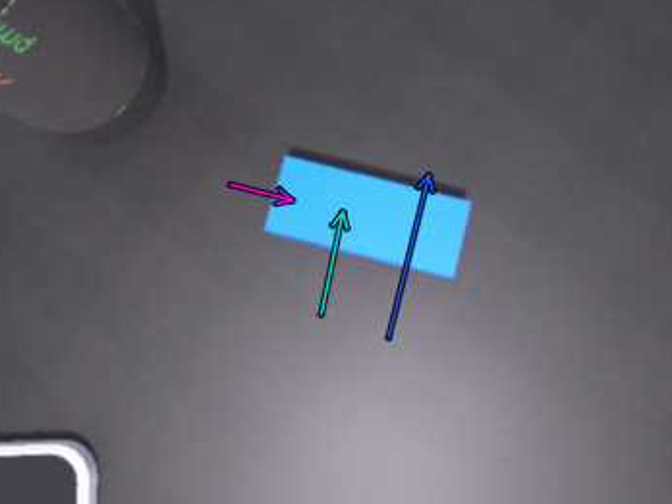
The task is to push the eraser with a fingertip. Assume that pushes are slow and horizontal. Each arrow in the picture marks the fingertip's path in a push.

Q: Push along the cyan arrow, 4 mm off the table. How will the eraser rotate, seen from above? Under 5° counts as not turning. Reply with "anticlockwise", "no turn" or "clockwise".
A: clockwise
